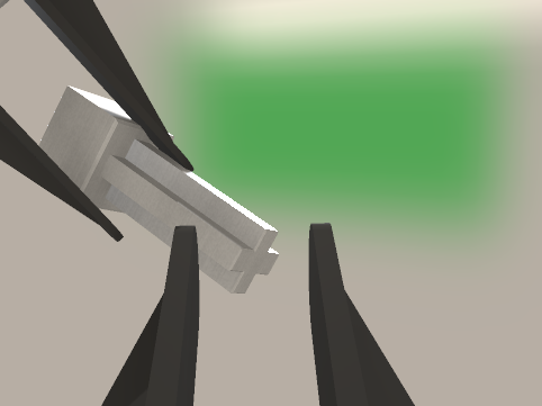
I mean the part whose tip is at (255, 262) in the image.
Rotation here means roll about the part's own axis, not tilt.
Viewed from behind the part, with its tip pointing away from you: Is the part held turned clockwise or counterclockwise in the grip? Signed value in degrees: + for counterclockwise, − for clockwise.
-26
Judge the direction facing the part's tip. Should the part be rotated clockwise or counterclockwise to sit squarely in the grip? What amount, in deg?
Clockwise, 26°
